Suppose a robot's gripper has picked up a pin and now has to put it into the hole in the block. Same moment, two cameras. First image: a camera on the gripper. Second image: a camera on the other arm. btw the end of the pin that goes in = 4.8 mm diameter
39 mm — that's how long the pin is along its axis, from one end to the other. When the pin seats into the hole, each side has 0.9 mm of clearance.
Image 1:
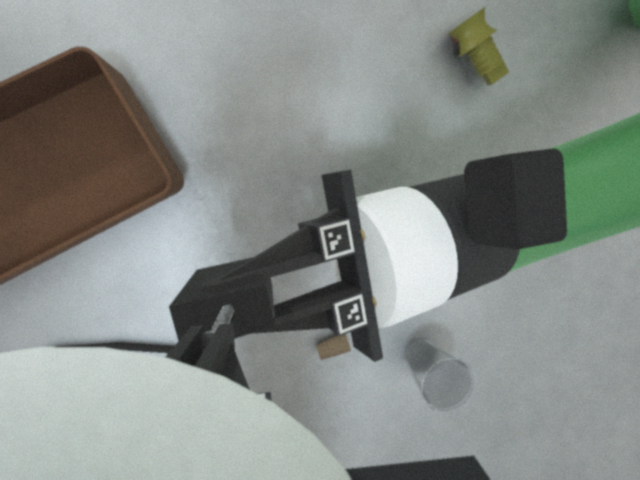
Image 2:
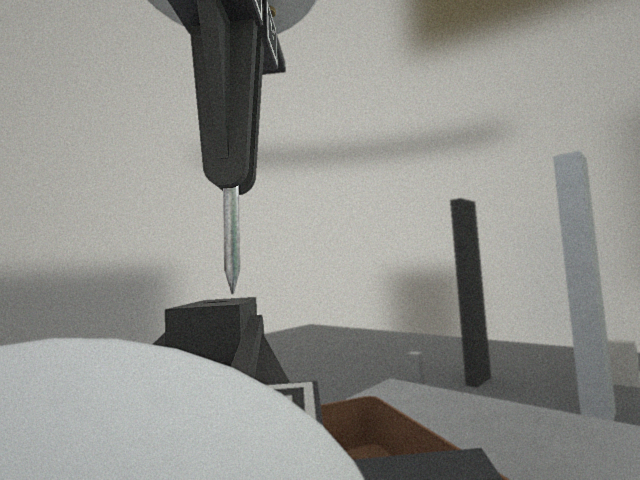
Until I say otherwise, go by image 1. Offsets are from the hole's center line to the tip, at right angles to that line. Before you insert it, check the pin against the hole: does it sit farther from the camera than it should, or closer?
Closer
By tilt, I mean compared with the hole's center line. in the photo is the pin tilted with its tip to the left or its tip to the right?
right
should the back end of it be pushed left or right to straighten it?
right
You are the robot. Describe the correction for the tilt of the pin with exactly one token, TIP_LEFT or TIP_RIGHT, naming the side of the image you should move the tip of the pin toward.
TIP_LEFT
